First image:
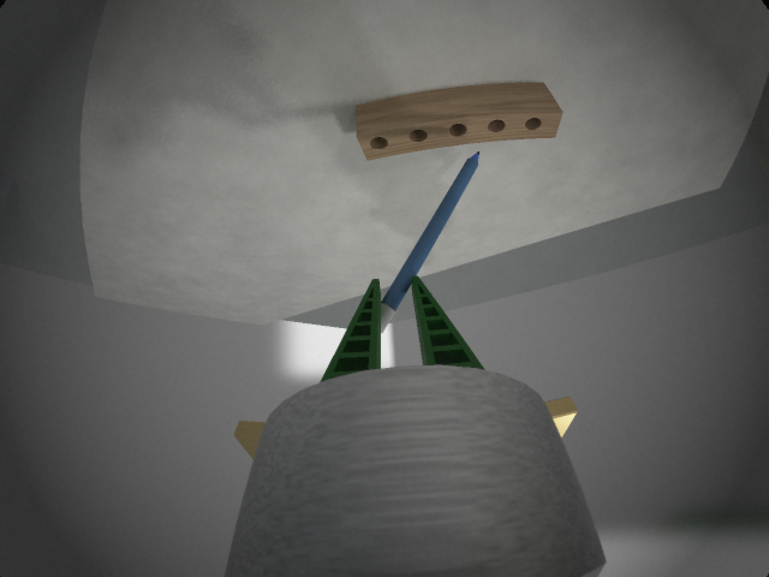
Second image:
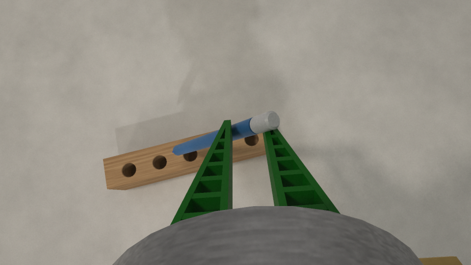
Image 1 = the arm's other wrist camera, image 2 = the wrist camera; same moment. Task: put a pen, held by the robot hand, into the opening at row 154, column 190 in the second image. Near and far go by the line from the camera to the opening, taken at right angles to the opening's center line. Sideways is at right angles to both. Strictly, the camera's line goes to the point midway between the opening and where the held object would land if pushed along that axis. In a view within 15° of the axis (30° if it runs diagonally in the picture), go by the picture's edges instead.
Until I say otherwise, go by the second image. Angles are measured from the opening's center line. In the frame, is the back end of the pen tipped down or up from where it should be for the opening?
down

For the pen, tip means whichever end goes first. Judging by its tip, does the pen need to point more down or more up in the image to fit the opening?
down

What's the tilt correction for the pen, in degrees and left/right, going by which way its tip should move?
34° right

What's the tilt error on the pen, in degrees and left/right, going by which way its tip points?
34° left

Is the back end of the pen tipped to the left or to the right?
right

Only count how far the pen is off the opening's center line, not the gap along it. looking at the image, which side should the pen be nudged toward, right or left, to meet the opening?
right

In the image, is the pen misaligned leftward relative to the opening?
Yes
